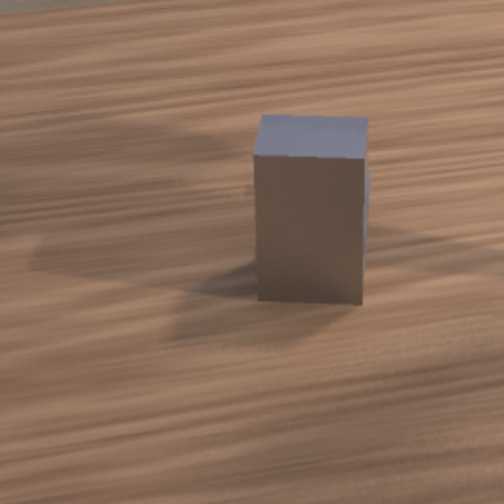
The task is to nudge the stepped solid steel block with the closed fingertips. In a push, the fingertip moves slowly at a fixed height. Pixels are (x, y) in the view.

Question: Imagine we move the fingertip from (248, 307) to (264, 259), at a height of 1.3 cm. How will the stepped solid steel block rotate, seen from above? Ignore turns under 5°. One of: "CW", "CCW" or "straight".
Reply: CW
